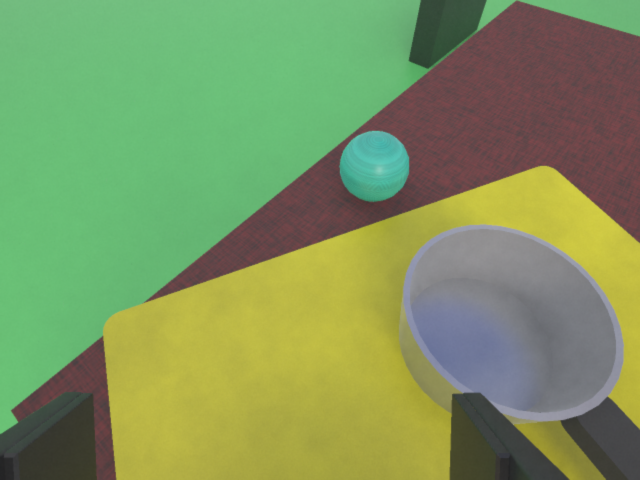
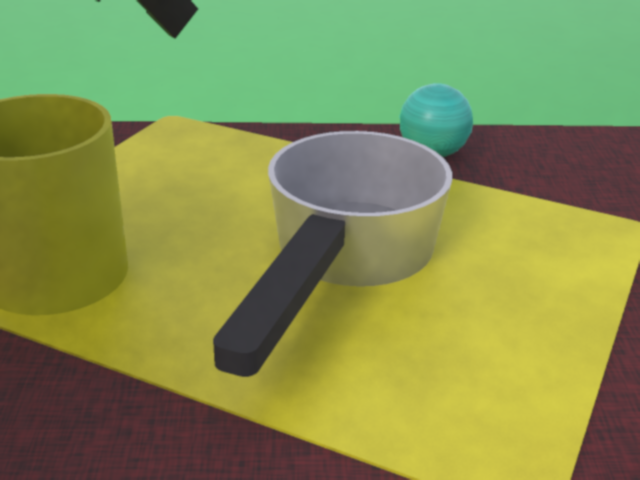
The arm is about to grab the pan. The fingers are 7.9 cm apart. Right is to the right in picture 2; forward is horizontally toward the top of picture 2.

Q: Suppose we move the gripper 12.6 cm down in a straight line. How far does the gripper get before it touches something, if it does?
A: About 9.1 cm
